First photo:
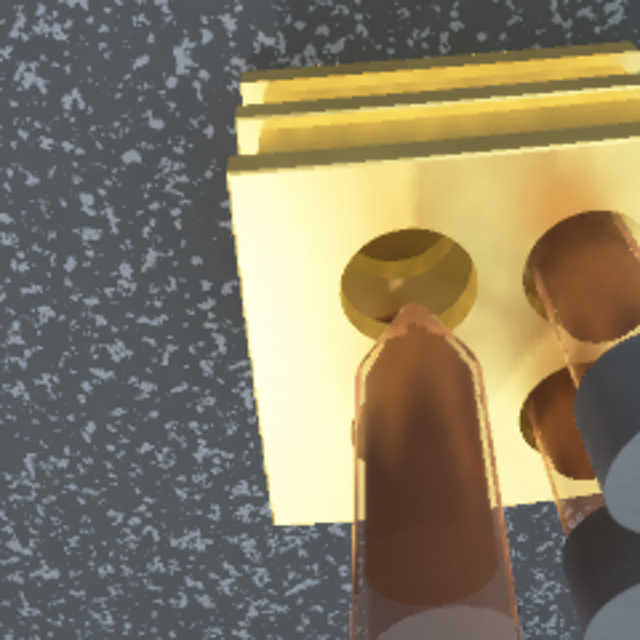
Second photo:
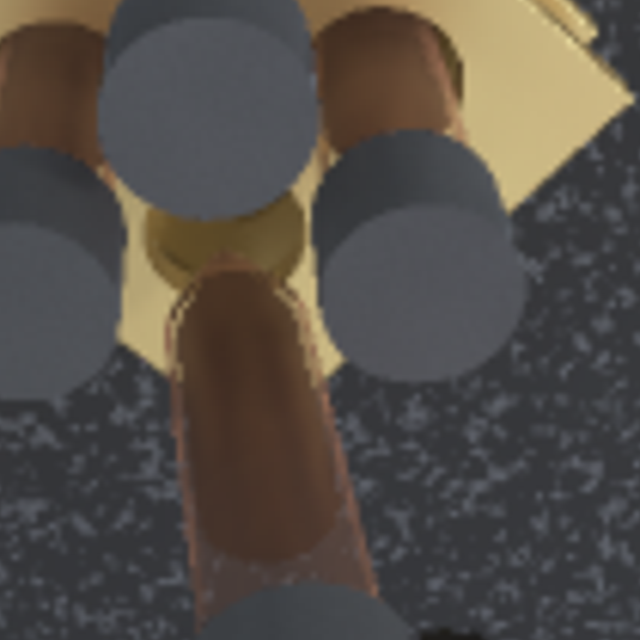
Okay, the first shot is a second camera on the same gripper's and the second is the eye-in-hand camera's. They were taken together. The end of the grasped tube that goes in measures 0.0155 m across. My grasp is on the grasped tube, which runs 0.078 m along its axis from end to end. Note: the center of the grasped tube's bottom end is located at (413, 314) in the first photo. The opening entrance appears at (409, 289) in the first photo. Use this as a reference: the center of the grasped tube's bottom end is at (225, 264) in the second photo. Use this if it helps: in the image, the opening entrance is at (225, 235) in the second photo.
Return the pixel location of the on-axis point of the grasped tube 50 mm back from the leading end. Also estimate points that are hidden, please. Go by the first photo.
(434, 623)
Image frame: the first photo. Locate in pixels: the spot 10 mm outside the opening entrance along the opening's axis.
(416, 329)
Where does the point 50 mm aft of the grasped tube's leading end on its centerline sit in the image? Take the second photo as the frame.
(278, 560)
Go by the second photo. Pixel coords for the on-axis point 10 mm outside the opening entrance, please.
(225, 281)
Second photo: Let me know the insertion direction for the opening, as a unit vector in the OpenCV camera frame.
[-0.10, -0.44, 0.89]
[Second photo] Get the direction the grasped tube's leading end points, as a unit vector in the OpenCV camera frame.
[-0.18, -0.43, 0.88]
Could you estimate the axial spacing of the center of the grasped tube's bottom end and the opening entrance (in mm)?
6.4 mm
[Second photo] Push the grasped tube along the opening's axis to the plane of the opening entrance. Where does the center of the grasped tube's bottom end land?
(224, 235)
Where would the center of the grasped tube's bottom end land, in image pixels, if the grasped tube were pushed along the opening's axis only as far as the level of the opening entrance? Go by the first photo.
(409, 289)
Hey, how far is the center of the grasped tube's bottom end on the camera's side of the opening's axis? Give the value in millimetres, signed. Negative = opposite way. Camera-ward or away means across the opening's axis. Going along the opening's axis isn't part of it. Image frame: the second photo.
0.0
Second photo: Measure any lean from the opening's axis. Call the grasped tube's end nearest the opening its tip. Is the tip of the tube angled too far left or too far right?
Too far left
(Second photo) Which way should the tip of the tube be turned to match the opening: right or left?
Right
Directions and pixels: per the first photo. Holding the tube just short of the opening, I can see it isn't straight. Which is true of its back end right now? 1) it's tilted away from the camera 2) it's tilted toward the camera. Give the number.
1
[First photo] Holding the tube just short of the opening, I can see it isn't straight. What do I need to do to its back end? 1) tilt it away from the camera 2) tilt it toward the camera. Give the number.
2
